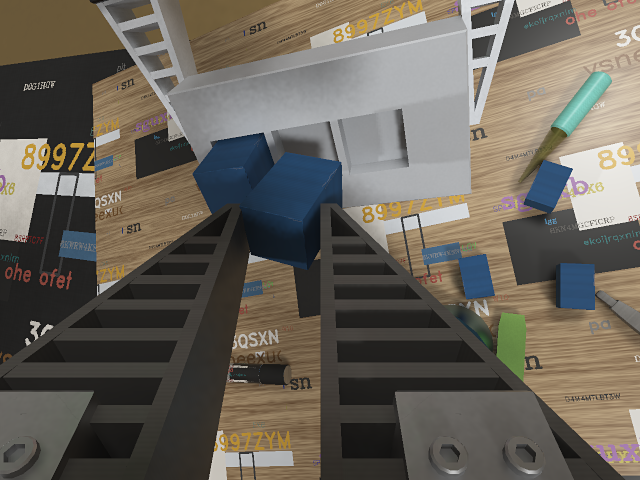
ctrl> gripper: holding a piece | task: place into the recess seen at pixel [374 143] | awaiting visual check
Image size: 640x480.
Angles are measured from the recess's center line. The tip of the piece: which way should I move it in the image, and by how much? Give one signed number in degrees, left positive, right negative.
13°
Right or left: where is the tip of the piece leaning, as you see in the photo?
right
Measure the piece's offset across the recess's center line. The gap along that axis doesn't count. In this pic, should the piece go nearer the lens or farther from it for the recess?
Nearer
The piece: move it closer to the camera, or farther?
Closer
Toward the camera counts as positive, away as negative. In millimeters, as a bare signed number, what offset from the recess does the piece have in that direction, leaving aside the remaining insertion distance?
-6.6
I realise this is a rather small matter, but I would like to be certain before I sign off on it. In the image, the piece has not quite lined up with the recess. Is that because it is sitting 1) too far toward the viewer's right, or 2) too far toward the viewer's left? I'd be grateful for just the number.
2
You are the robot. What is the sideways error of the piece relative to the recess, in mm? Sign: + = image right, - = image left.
-14.5 mm
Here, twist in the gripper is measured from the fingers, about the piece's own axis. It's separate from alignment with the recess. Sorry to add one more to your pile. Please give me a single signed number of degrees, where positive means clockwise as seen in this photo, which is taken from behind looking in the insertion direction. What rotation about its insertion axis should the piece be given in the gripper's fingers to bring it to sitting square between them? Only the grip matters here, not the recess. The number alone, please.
3
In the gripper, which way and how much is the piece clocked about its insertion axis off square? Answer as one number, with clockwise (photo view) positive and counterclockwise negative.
-3°
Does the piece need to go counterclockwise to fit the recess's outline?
Yes
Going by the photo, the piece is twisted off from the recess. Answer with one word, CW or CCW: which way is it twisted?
CW
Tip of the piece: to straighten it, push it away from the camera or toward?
Away
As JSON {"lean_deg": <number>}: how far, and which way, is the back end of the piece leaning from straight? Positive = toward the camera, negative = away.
{"lean_deg": -6}
